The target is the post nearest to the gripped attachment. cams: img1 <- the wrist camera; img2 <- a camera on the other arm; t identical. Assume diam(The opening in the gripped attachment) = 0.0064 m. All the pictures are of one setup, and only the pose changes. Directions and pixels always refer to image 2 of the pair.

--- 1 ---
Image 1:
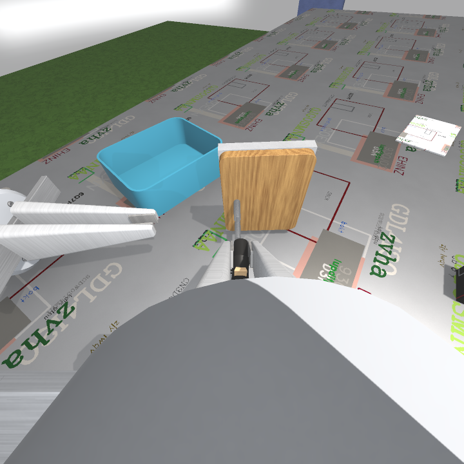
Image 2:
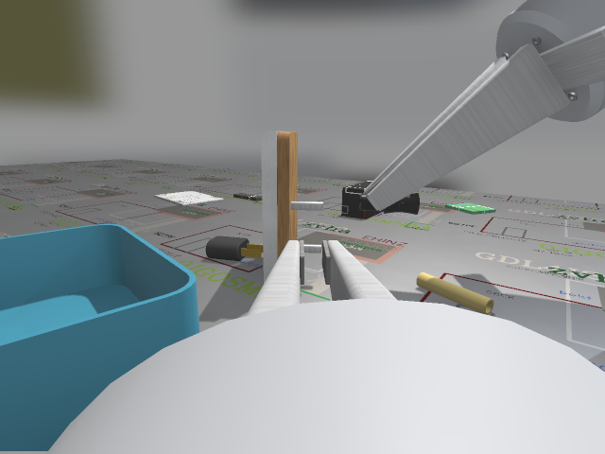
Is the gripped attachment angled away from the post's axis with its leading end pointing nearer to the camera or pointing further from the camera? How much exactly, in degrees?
Further, 2°
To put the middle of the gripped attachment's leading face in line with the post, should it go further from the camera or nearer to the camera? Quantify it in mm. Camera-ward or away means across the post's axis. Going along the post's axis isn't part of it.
Nearer, 2 mm
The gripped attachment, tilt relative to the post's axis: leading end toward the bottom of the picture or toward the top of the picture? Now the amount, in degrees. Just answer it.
0°
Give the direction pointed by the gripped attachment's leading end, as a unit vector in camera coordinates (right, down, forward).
[-0.99, -0.03, 0.10]
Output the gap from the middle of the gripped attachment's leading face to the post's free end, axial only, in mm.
25 mm

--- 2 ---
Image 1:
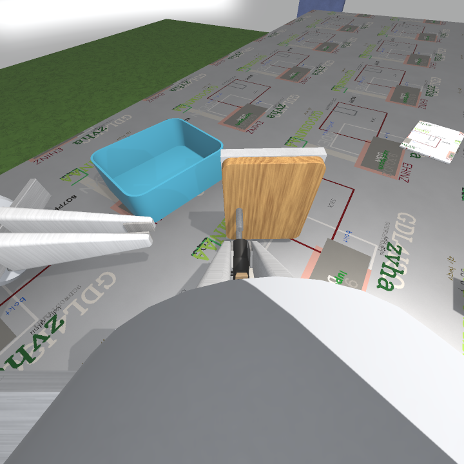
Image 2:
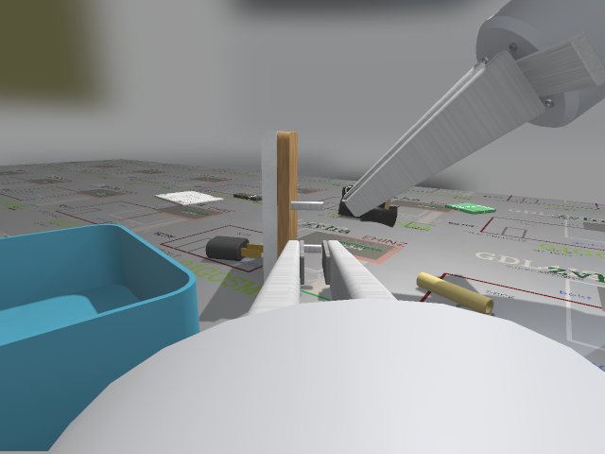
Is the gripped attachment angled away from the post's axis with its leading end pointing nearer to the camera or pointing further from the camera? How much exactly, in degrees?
Nearer, 2°
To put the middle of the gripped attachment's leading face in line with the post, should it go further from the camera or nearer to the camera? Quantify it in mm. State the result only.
0 mm
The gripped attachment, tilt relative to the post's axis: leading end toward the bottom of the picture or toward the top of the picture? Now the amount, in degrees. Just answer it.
Up, 10°
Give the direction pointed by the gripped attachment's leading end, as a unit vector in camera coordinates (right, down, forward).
[-0.98, -0.19, 0.01]
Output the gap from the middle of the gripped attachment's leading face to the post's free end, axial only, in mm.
12 mm

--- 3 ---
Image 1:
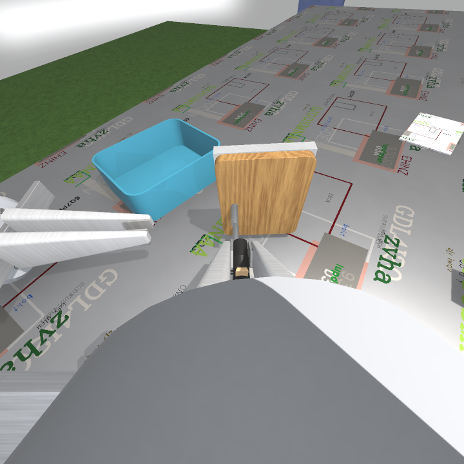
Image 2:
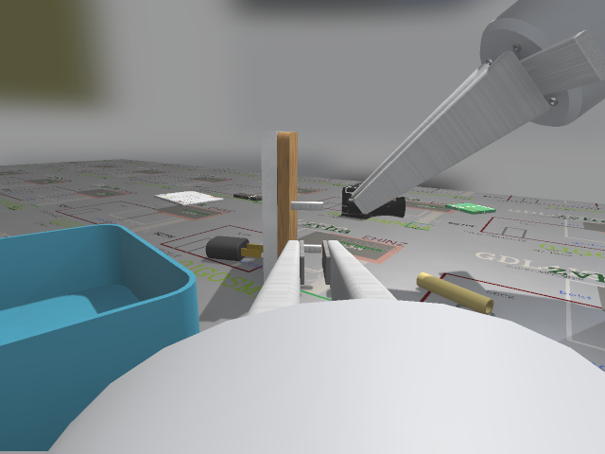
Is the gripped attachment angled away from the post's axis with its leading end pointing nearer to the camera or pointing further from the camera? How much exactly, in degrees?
0°
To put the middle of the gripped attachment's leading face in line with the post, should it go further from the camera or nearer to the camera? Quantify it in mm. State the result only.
Nearer, 4 mm
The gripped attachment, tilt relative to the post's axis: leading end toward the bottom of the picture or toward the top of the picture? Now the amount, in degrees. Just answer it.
0°
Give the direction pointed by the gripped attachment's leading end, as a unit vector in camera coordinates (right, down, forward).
[-1.00, -0.03, 0.05]
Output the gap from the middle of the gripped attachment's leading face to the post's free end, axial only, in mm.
17 mm

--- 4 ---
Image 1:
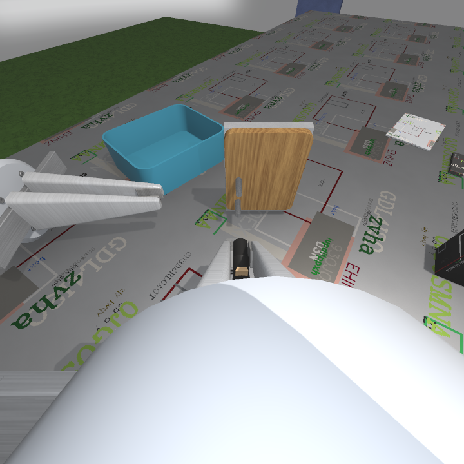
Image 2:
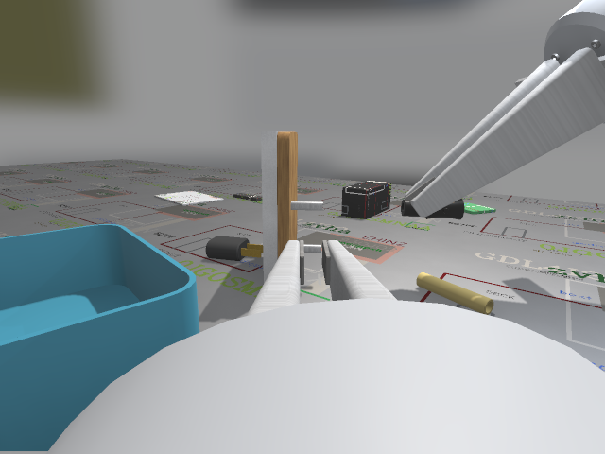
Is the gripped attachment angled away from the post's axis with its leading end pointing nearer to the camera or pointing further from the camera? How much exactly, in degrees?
0°
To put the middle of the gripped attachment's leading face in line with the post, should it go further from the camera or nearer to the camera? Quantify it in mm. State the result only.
0 mm
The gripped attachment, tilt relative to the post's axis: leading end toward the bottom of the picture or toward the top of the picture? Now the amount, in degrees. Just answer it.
0°
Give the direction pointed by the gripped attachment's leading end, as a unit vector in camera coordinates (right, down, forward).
[-1.00, -0.02, 0.06]
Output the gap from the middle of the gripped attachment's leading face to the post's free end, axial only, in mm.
53 mm
